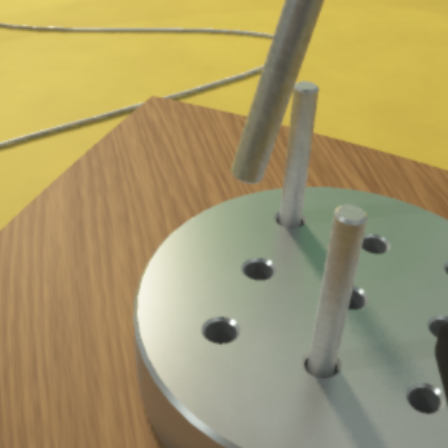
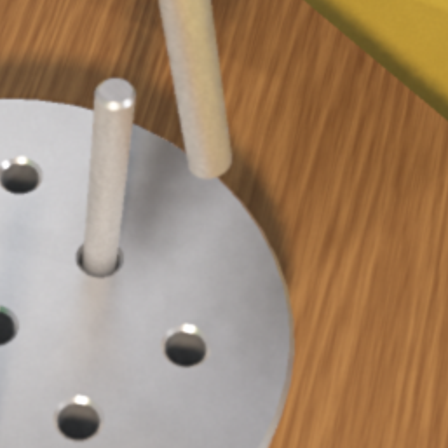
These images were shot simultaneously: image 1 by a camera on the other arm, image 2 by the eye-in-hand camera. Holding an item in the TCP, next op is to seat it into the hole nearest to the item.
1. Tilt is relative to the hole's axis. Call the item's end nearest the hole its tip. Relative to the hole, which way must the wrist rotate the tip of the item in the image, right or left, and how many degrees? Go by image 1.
Right, 13 degrees

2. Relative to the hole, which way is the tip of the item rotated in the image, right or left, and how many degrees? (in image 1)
Left, 13 degrees

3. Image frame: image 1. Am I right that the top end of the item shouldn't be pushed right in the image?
Yes

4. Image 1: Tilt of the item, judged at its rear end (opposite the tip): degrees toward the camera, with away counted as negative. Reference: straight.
-7°

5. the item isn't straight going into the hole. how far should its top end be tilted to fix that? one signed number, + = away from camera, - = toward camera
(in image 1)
-7°

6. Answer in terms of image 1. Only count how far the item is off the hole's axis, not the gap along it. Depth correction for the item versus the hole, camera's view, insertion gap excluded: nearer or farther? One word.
farther

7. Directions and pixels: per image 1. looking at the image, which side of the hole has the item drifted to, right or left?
right

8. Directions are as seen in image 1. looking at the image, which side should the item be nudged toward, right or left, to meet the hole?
left
